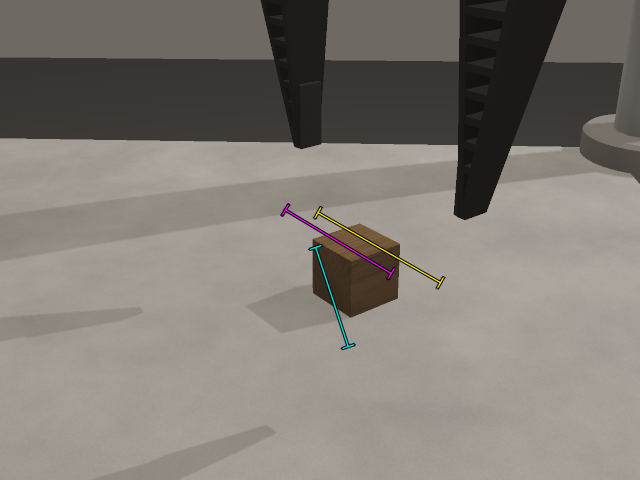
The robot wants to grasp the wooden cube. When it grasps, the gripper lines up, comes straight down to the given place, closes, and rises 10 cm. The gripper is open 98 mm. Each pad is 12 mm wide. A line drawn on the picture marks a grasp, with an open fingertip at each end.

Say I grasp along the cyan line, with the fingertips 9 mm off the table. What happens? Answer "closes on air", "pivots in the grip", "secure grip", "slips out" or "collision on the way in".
slips out
